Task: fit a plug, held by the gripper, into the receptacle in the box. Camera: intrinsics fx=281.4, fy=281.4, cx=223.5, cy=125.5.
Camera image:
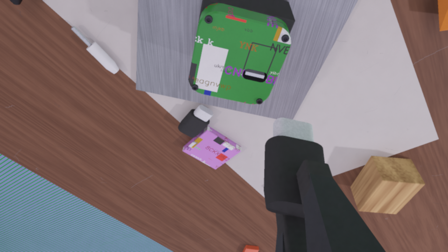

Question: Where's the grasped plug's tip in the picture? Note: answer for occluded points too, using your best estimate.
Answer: (292, 125)
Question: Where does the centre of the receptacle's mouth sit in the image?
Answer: (254, 75)
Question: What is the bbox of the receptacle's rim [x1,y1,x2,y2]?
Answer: [242, 68, 267, 82]
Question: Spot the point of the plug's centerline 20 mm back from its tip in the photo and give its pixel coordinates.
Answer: (294, 168)
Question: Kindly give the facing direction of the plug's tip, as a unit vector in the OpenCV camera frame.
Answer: [0.11, -0.79, 0.60]
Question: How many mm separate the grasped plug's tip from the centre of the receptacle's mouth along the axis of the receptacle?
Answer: 73 mm
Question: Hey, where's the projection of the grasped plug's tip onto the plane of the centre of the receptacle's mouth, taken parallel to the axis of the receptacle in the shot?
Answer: (276, 42)
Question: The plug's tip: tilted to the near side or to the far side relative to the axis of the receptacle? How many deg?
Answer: 9 degrees to the near side
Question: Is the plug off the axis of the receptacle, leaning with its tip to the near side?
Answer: Yes
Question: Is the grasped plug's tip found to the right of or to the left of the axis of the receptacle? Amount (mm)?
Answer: 16 mm right
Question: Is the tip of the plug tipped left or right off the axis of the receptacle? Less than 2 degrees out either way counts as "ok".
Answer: Right
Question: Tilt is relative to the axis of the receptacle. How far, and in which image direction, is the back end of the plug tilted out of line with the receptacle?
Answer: 6° to the left
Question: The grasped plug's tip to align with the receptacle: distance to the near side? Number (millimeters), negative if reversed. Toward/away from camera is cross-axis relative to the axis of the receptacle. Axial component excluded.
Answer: -21
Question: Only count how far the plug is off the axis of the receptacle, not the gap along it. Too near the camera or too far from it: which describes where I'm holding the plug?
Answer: Too near the camera.
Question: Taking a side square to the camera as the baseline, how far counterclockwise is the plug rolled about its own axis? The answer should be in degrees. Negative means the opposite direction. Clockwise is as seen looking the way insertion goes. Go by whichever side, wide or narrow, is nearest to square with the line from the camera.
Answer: -24
